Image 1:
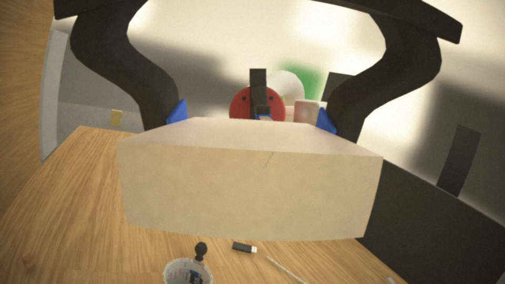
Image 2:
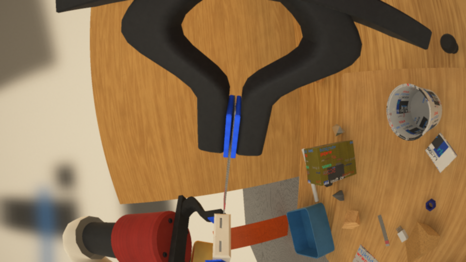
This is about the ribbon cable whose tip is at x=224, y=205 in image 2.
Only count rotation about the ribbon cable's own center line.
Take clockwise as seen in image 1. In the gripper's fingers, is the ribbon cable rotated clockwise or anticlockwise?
Clockwise
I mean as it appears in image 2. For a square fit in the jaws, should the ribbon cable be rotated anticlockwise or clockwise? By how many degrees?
Clockwise, 4°
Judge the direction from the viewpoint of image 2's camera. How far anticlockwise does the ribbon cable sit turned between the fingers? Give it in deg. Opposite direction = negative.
4
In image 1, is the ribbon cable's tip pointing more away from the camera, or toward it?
Toward
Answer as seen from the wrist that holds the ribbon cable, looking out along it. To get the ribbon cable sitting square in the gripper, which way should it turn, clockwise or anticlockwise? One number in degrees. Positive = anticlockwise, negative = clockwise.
-4
